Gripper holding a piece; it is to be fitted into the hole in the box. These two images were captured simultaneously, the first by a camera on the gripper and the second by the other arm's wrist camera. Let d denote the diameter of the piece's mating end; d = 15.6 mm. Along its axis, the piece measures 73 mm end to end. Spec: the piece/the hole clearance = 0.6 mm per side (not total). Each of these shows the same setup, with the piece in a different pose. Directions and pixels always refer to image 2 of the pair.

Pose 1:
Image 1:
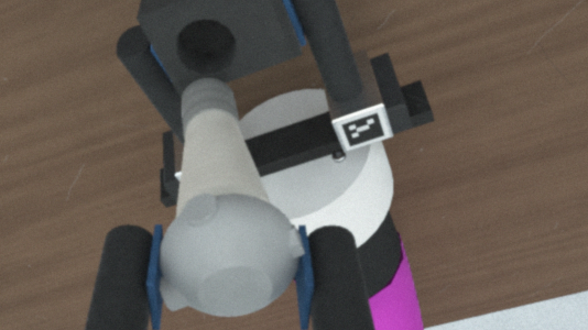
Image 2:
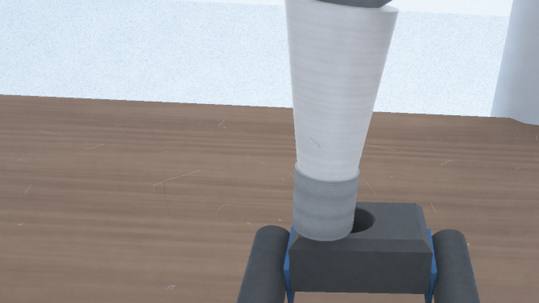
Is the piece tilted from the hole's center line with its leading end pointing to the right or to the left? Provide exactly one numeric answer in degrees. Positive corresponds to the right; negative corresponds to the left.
-6
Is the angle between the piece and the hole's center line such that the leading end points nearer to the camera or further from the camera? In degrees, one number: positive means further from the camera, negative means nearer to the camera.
2
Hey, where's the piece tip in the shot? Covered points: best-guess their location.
[322, 225]

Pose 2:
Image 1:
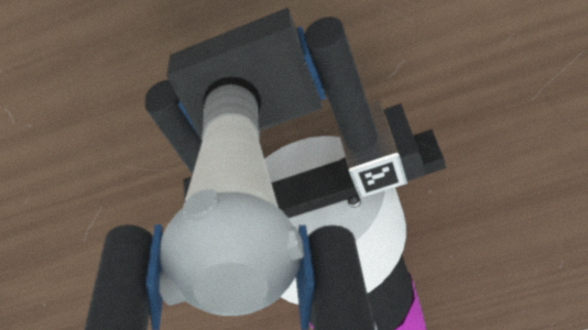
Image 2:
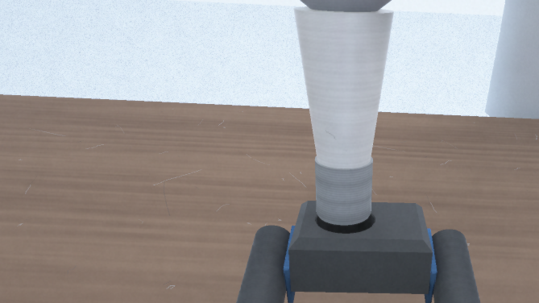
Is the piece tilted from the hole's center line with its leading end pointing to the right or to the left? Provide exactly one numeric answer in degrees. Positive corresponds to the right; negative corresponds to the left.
0
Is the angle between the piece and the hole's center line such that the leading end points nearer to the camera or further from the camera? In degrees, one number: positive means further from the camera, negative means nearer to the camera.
0
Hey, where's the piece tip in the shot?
[343, 212]

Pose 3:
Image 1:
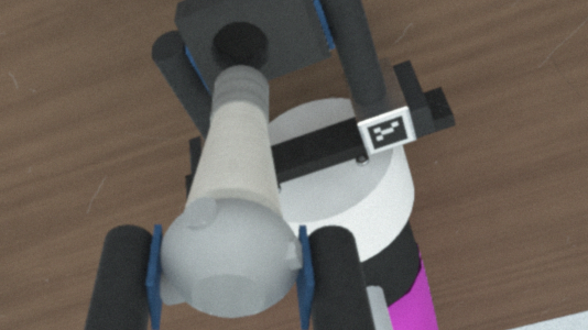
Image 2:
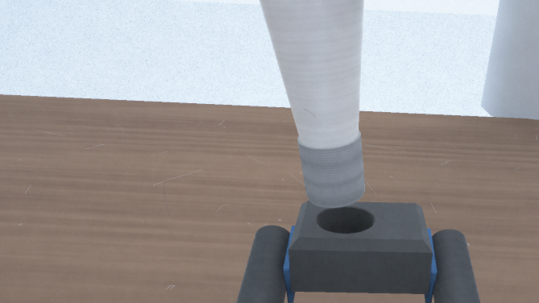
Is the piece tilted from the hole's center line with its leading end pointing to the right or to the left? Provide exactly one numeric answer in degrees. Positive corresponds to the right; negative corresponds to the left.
6
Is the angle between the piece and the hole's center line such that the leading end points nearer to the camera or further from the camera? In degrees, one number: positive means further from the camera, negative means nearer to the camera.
5
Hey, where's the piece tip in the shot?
[336, 193]

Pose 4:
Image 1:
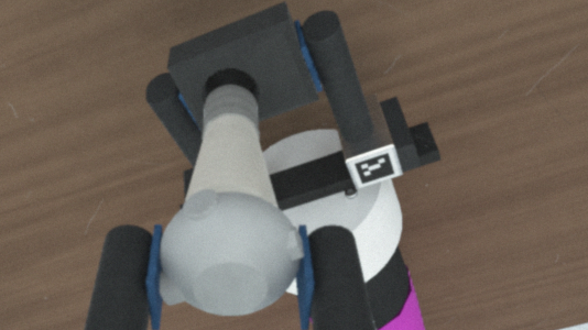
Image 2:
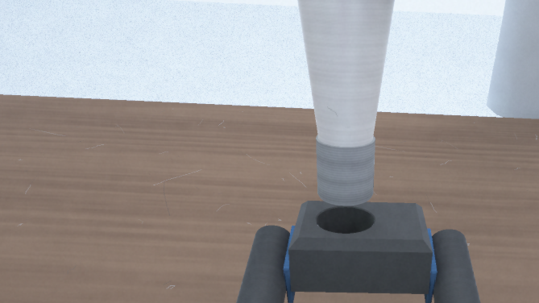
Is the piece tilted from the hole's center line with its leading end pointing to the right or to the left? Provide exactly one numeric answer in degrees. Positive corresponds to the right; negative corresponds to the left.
0
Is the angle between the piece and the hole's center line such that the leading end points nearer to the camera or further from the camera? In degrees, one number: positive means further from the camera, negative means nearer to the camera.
0
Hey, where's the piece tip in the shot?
[345, 194]
